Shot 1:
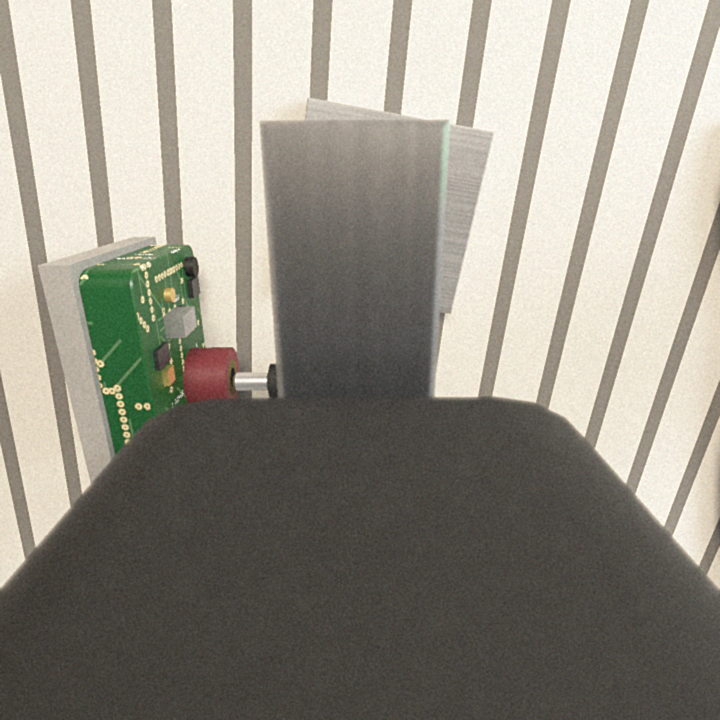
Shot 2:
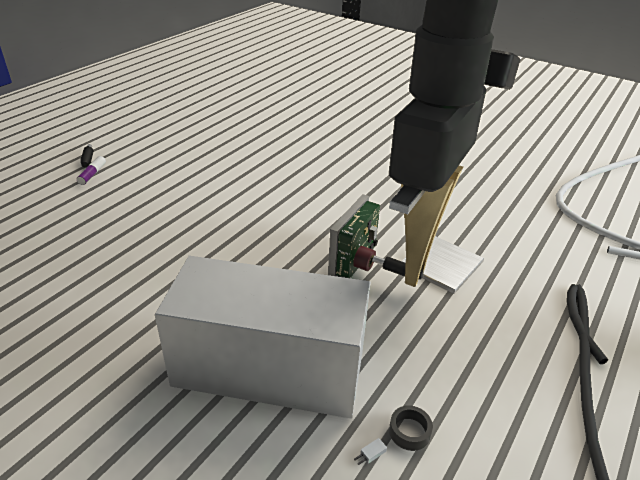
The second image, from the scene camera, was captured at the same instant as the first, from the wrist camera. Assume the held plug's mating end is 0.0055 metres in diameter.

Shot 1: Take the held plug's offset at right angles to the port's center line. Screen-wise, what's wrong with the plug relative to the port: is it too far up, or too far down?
It's too far down on the screen.

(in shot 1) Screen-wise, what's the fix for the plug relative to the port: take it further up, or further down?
Take it further up on the screen.

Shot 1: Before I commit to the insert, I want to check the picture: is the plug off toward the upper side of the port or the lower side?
It's off toward the lower side in the picture.

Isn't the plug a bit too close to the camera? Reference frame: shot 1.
Yes

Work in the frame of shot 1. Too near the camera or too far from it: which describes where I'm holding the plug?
Too near the camera.

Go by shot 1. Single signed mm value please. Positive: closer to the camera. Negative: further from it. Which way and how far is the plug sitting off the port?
3
